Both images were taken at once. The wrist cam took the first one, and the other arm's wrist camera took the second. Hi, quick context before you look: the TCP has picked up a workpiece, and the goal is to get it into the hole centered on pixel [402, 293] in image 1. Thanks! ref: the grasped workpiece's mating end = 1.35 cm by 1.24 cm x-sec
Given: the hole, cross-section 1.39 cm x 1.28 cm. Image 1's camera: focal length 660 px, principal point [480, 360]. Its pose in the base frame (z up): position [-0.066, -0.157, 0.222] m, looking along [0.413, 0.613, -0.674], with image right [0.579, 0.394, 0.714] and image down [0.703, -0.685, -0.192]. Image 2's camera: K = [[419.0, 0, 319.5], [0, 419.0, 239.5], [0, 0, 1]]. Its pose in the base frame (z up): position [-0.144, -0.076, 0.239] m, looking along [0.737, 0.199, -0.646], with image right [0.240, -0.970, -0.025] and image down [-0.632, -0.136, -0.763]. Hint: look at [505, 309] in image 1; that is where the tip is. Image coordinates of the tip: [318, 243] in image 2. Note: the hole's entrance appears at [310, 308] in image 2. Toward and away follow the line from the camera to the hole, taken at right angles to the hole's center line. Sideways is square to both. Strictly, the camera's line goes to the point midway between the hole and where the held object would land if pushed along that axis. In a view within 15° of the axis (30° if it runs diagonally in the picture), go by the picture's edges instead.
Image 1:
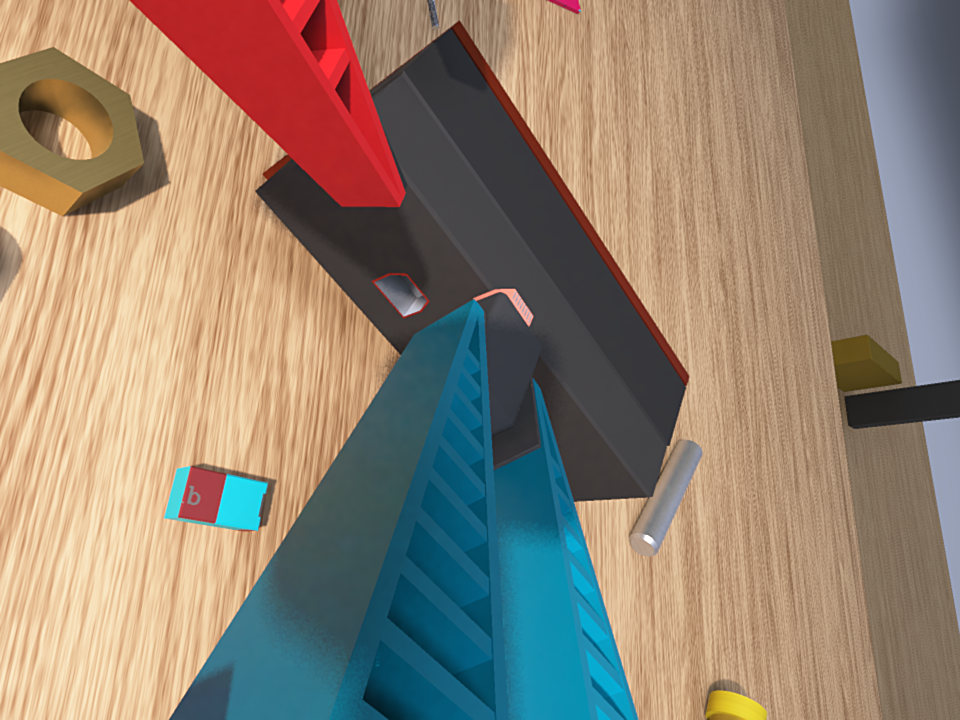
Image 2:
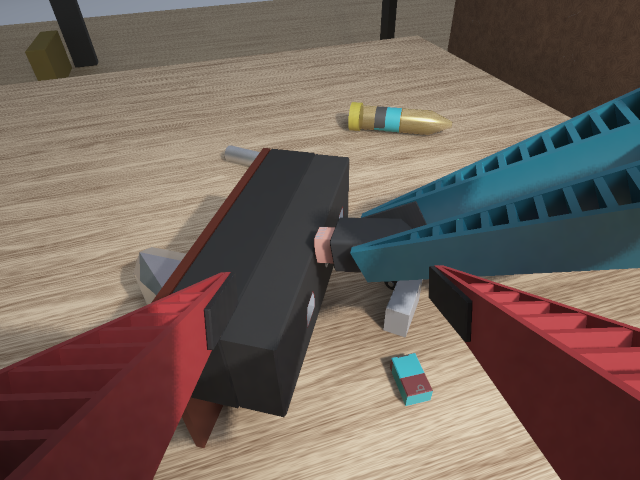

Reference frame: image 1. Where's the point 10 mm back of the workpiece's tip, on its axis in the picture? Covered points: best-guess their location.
[495, 331]

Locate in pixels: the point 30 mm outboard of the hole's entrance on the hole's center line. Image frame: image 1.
[349, 364]

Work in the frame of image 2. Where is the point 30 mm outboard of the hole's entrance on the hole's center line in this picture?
[371, 318]

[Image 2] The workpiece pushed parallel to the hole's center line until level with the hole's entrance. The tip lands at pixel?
[316, 243]

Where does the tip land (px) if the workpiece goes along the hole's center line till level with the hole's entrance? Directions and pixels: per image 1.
[507, 306]

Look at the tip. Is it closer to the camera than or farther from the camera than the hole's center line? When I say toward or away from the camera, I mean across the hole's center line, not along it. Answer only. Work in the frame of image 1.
closer

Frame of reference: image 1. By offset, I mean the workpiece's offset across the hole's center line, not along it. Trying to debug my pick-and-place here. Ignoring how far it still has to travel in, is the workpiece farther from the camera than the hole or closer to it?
Closer

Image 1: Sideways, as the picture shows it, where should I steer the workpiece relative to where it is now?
Further left

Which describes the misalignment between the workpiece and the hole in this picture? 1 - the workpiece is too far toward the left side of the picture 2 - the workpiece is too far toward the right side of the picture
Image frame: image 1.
2

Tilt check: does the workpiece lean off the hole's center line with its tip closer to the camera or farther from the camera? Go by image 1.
farther

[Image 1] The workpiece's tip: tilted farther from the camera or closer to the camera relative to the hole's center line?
farther
